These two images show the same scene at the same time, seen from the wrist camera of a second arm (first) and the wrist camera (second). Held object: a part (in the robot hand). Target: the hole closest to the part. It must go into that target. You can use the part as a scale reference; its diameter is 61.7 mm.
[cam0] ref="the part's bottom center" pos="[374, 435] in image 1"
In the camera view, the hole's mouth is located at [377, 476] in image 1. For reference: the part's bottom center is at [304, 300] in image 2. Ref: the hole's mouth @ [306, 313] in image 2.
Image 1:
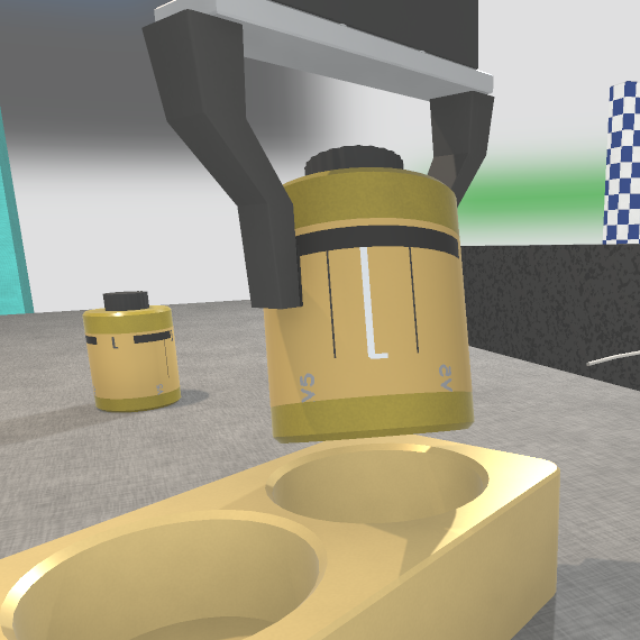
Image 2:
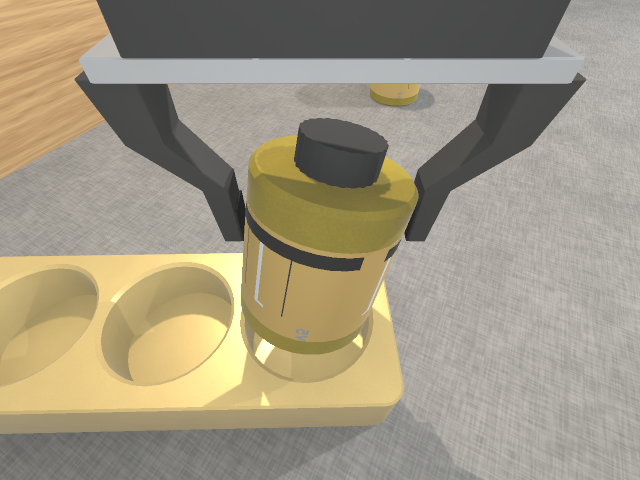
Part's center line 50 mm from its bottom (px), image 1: [362, 275]
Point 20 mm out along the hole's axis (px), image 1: [375, 415]
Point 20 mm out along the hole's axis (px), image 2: [305, 293]
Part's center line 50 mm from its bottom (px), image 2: [324, 217]
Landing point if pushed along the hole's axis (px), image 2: [305, 313]
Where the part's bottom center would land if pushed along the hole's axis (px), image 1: [376, 477]

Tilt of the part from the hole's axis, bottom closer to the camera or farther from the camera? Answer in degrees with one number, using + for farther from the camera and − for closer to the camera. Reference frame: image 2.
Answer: -11.6

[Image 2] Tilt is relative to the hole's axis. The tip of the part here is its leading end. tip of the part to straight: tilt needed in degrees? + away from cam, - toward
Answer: +11.6°

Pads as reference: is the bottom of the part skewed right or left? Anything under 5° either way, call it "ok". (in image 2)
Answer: Left

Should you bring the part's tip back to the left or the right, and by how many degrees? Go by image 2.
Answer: The right, 11.3°

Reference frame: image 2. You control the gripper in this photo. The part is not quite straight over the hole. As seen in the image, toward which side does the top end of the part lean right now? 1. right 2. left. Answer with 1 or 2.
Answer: 1
